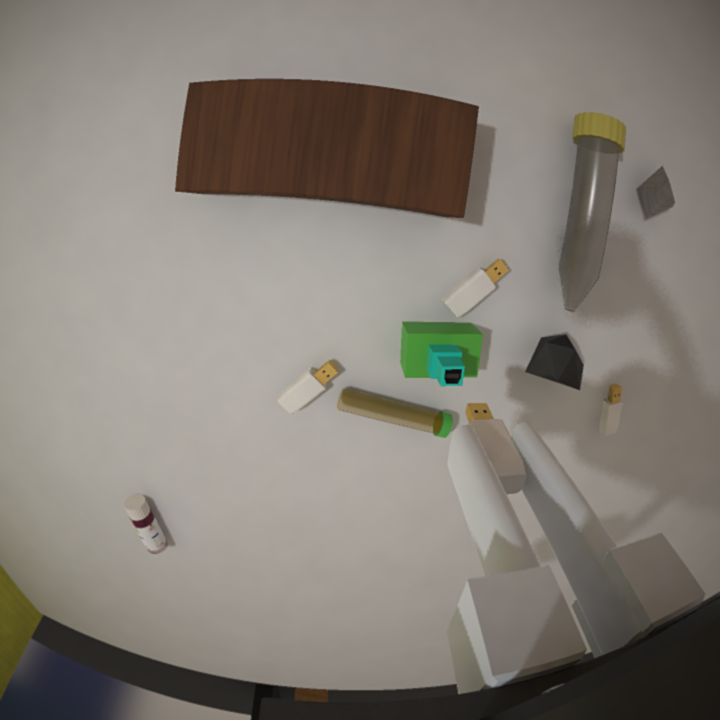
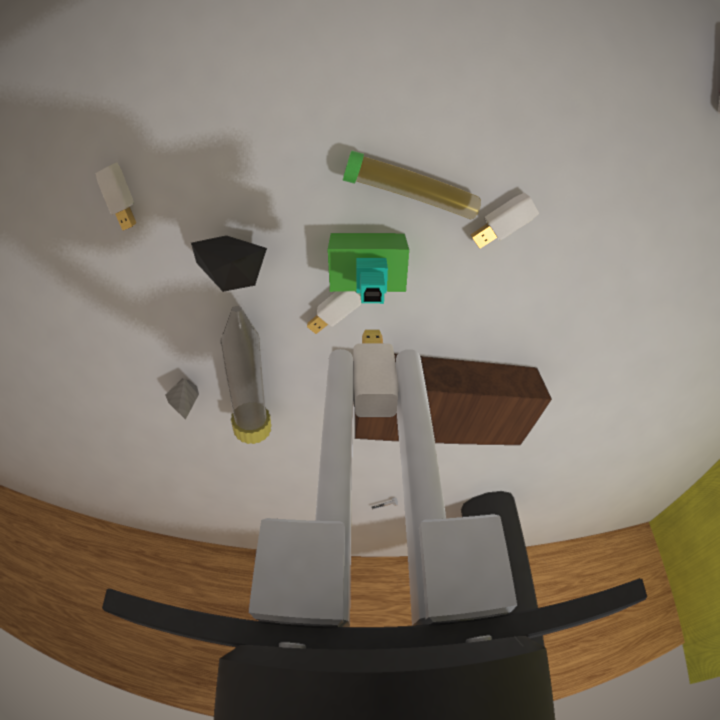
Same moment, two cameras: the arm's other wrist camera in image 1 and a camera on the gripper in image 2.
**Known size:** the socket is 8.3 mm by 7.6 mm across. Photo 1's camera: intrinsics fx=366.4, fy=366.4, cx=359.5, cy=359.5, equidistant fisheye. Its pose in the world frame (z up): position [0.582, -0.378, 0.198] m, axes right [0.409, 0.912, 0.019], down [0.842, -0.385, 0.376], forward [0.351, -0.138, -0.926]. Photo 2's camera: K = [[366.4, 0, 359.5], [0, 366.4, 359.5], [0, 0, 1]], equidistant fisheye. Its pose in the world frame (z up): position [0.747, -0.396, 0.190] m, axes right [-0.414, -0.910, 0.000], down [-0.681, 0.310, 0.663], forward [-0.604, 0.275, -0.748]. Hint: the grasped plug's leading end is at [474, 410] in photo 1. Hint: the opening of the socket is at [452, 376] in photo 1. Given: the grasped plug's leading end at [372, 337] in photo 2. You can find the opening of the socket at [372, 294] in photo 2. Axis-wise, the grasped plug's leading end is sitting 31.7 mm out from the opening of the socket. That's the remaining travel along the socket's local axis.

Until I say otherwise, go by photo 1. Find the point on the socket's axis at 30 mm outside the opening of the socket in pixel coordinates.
[471, 408]
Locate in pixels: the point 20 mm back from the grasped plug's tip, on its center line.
[489, 444]
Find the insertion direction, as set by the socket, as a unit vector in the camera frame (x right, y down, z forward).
[-0.02, -0.38, 0.93]
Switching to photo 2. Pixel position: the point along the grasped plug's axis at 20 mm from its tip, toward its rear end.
[373, 367]
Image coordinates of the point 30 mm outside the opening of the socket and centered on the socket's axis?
[374, 334]
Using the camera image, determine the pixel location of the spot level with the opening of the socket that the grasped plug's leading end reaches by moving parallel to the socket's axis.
[370, 294]
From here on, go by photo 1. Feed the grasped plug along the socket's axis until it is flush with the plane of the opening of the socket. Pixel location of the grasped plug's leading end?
[455, 376]
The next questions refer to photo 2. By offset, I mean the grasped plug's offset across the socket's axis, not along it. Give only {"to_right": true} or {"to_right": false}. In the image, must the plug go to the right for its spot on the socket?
{"to_right": true}
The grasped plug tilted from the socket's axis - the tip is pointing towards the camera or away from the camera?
away
